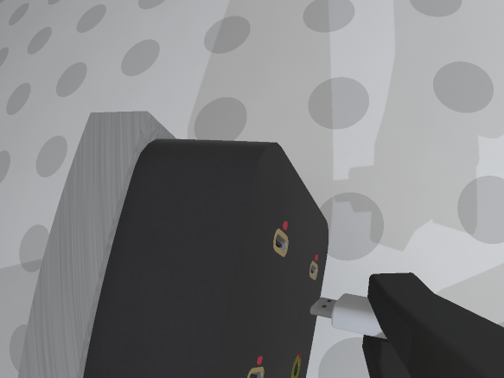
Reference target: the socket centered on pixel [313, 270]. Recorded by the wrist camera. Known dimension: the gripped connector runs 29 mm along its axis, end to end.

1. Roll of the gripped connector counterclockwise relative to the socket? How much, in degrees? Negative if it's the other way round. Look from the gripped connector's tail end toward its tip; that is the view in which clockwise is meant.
32
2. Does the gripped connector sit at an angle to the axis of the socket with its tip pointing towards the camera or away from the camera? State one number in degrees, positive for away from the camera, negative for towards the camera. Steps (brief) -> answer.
If it were straight, the gripped connector would be seen about 78° from end-on
It's seen about 69° from end-on
Its tail end leans 78 - 69 = 9° towards the camera, so its tip points away from the camera
Answer: 9
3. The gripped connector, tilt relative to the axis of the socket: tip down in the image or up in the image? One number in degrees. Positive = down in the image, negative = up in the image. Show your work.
Tip at (315, 305)
10 mm back along its center line: (348, 312)
If it were straight, that would be at (350, 310)
The difference has a component of 1.9 px down in the image
At about 3.59 px/mm, that's 1.9 / 3.59 = 0.5 mm
Its tail end leans asin(0.5 / 10) = 3° that way, so its tip points up in the image
Answer: -3
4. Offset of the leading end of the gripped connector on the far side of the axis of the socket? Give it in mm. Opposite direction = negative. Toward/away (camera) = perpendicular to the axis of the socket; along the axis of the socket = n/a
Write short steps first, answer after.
Tip at (315, 305), socket at (313, 270)
Gap along the axis ≈ 4.4 mm
Pushed straight in, it lands at (300, 302)
Its miss has a component of 8.0 px towards the camera
Scale that way ≈ 0.78 px/mm
Offset = 8.0 / 0.78 = 10.3 mm
Answer: -10.3
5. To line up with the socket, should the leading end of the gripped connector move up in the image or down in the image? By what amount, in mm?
10.1 mm up
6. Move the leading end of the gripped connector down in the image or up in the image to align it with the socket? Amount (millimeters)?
10.1 mm up
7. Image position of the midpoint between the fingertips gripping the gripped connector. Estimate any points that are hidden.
(388, 313)
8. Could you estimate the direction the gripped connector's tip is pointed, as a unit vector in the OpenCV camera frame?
[-0.87, -0.08, 0.48]
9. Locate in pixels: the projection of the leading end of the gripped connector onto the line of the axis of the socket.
(327, 272)
